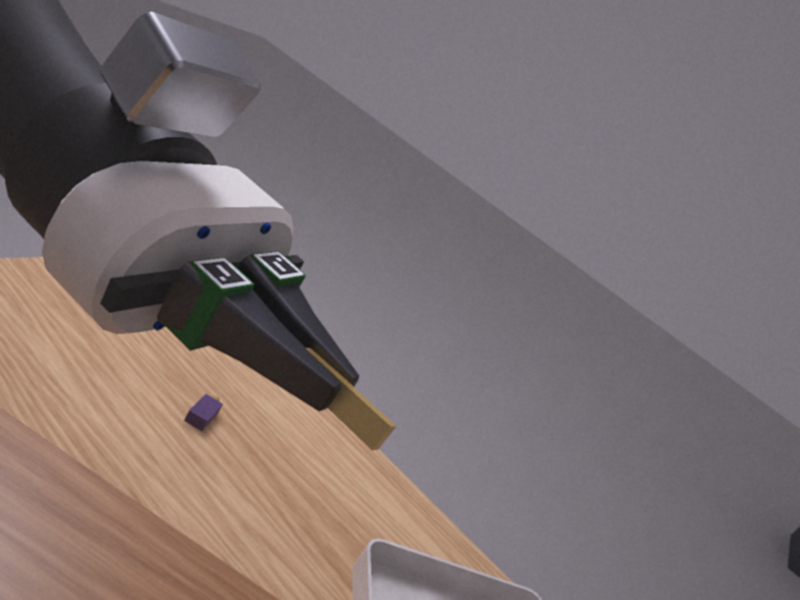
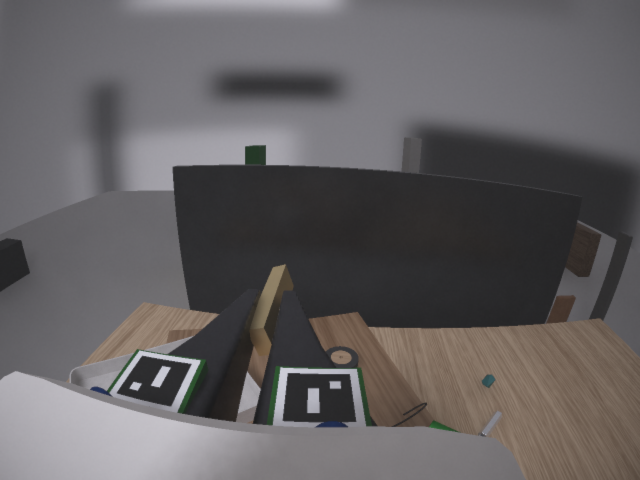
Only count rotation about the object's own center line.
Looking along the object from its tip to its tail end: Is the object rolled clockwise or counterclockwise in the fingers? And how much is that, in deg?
Clockwise, 18 degrees
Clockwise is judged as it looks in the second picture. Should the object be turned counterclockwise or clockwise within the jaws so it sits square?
Clockwise
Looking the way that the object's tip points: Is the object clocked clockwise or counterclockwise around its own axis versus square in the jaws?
Counterclockwise
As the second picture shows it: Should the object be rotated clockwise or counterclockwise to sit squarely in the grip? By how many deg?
Clockwise, 18 degrees
